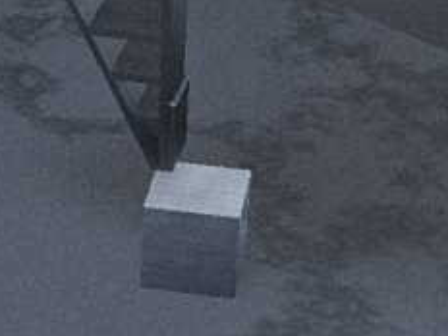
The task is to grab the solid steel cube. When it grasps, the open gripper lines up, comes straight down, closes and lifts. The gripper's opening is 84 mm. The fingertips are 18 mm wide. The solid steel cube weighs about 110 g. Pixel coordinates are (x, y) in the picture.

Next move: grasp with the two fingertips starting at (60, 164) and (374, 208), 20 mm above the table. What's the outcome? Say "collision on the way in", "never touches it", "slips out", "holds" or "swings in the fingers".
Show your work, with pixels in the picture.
Way in: clear.
The fingers overlap it by 4 mm from their tips.
Width at the pads: 24 mm
Once gripped, the pads press on it head-on.
Weight: about 110 g
Center of mass: (196, 228), 7 mm horizontally from the middle of where it's gripped
The pads can hold that.
Answer: holds
